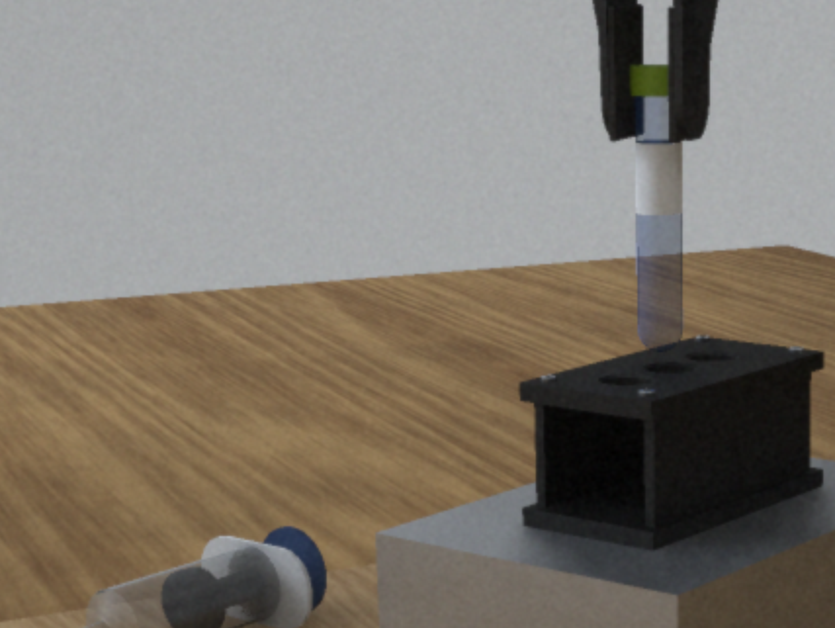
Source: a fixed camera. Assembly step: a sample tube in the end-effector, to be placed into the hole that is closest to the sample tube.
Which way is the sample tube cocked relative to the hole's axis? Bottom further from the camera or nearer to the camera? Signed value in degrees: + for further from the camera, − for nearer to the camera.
0

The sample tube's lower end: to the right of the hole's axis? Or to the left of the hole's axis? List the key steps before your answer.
Bottom at x=660, y=351, hole at x=670, y=367
Gap along the axis ≈ 3.6 mm
Pushed straight in, it lands at x=660, y=363
Its miss has a component of 9.5 px to the left
Scale that way ≈ 3.68 px/mm
Offset = 9.5 / 3.68 = 2.6 mm
So: Left
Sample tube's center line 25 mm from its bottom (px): x=659, y=259
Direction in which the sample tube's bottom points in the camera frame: [0.01, 0.97, 0.23]
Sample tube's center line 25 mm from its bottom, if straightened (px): x=659, y=259
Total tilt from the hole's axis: 0°
